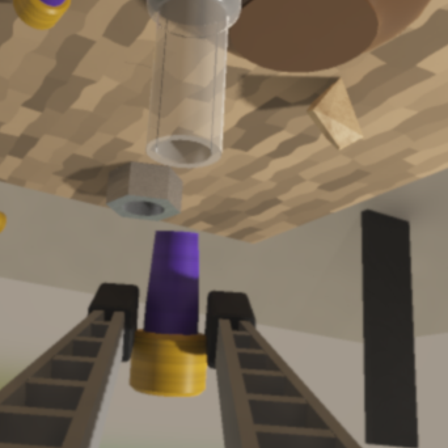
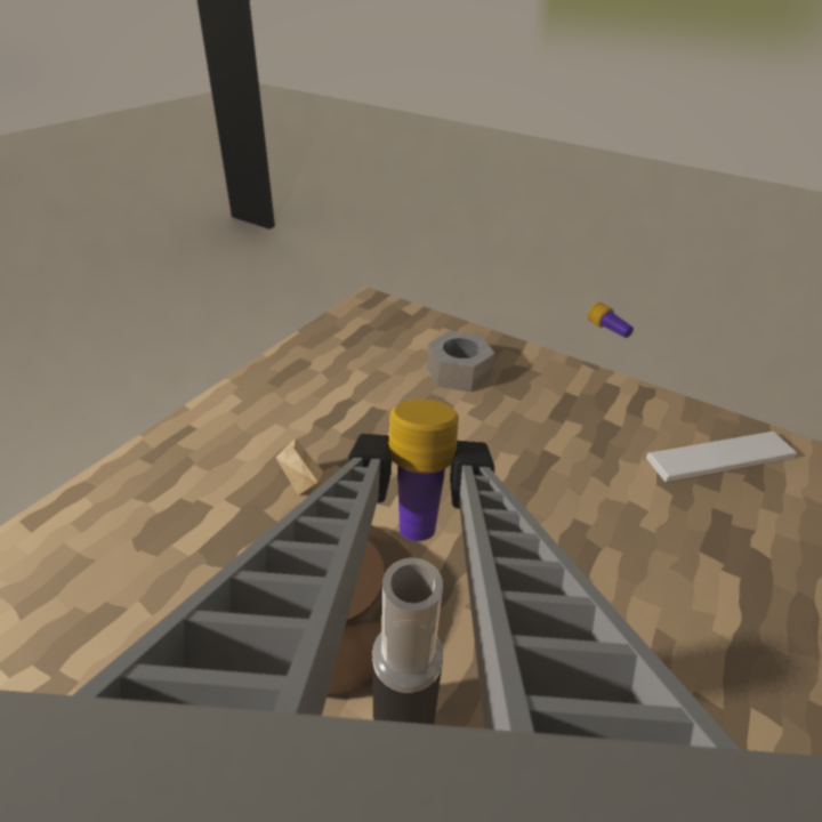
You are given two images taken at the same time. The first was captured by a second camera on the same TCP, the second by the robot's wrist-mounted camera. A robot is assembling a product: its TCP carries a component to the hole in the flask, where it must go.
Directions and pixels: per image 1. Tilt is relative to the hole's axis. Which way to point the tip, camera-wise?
Away from the camera.

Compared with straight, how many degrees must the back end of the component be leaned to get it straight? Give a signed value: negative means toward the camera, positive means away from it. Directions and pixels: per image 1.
-15°

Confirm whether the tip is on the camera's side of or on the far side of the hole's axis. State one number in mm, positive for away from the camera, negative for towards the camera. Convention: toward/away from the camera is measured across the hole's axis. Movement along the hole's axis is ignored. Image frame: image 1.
4.9

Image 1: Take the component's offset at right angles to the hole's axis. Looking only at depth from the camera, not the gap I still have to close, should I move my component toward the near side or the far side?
Toward the near side.
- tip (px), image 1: (176, 232)
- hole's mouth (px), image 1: (183, 152)
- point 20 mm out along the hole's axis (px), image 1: (177, 236)
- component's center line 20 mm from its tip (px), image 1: (171, 321)
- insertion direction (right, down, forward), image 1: [0.07, -0.95, 0.30]
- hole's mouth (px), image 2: (412, 583)
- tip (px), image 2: (417, 529)
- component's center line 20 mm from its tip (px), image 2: (421, 465)
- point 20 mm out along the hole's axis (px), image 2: (415, 538)
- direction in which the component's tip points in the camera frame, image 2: [-0.05, 0.91, 0.40]
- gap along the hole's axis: 17.4 mm
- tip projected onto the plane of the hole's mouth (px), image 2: (414, 568)
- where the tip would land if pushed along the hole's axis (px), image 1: (181, 161)

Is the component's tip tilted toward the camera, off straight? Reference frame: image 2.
Yes.

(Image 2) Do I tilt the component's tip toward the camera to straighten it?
No.
